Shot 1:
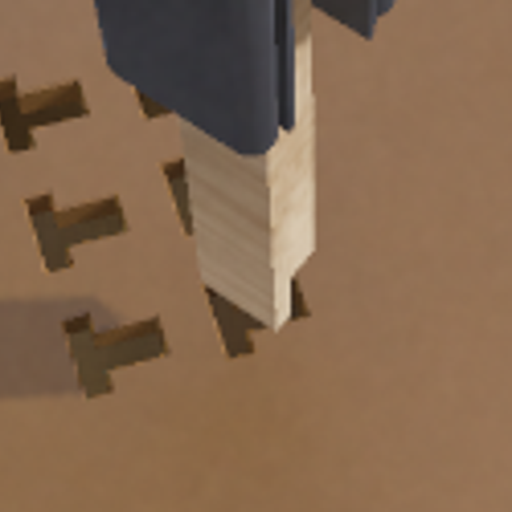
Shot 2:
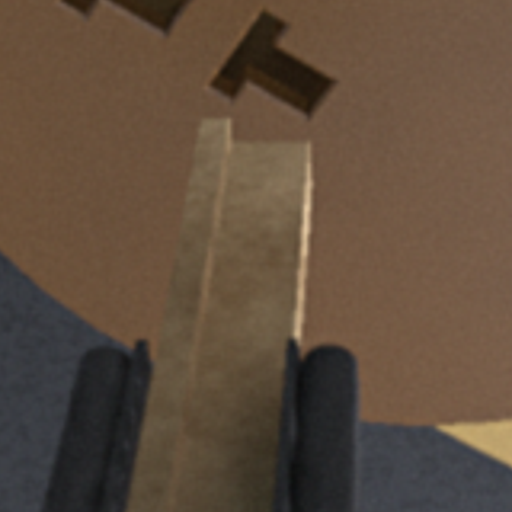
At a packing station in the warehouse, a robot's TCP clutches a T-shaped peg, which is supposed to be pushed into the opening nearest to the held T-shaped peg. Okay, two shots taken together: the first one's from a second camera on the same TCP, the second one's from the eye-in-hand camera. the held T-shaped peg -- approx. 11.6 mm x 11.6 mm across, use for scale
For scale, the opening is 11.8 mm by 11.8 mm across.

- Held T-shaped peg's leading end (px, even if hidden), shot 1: (267, 275)
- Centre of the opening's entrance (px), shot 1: (258, 307)
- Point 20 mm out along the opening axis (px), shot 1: (259, 227)
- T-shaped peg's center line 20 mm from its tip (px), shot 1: (261, 186)
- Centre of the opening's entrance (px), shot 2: (277, 75)
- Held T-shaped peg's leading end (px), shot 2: (258, 161)
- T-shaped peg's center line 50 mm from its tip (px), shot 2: (221, 453)
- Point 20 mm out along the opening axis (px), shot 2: (275, 165)
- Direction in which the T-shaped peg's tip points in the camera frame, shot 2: [-0.01, -0.57, 0.82]
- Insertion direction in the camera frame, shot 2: [-0.05, -0.59, 0.81]
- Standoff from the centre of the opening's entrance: 14.4 mm
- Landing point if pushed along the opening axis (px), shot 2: (260, 97)
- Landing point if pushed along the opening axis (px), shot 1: (265, 330)
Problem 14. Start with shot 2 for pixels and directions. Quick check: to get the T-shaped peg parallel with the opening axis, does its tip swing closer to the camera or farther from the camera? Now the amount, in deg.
Closer, 1°
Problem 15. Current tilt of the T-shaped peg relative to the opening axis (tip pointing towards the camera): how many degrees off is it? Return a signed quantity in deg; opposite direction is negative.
-1
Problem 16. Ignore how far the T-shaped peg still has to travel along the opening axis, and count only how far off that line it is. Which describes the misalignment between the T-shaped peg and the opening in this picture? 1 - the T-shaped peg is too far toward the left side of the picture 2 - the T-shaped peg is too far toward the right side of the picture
1
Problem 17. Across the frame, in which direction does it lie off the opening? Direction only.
left
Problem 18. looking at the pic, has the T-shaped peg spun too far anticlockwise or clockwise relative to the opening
anticlockwise
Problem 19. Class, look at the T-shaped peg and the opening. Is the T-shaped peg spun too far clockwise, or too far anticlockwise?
anticlockwise
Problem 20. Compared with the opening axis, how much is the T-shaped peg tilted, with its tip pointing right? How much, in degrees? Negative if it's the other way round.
2
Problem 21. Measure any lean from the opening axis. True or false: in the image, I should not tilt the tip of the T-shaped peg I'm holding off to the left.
False
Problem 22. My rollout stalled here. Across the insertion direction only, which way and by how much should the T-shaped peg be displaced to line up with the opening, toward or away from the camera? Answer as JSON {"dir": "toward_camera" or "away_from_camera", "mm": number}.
{"dir": "toward_camera", "mm": 3.0}
